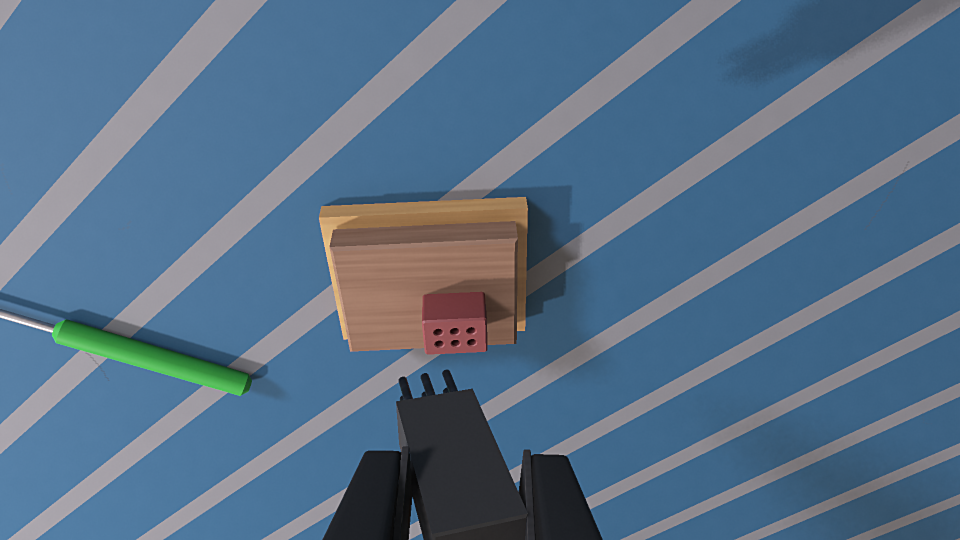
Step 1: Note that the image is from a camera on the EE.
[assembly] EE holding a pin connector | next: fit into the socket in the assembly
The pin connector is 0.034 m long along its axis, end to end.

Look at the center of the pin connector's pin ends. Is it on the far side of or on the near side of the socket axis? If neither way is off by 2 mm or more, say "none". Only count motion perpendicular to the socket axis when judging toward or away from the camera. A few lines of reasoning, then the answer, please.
Tip at (425, 385), socket at (455, 337)
Gap along the axis ≈ 32.5 mm
Pushed straight in, it lands at (427, 259)
Its miss has a component of 78.3 px to the near side
Scale that way ≈ 3.67 px/mm
Offset = 78.3 / 3.67 = 21.3 mm
=> Near side
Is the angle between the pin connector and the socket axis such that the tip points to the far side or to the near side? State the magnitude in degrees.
Far side, 13 degrees
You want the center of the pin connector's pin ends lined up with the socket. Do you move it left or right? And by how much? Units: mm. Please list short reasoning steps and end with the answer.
Tip at (425, 385), socket at (455, 337)
Gap along the axis ≈ 32.5 mm
Pushed straight in, it lands at (427, 259)
Its miss has a component of 27.2 px left
Scale that way ≈ 4.9 px/mm
Offset = 27.2 / 4.9 = 5.6 mm
=> Right, 5.6 mm
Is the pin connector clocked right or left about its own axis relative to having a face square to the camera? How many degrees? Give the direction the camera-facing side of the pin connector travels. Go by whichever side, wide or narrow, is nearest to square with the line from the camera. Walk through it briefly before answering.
Across its tip, its midline runs from (400, 389) to (449, 381)
Square to the camera, that would run from (401, 394) to (448, 377)
So it's rolled about 13° right
=> Right, 13 degrees
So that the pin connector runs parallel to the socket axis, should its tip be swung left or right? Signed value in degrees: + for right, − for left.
13
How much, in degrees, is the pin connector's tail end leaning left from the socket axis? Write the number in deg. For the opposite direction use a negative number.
-13
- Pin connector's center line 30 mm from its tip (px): (473, 526)
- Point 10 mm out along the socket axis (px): (456, 372)
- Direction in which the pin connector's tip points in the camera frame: [-0.26, -0.43, 0.86]
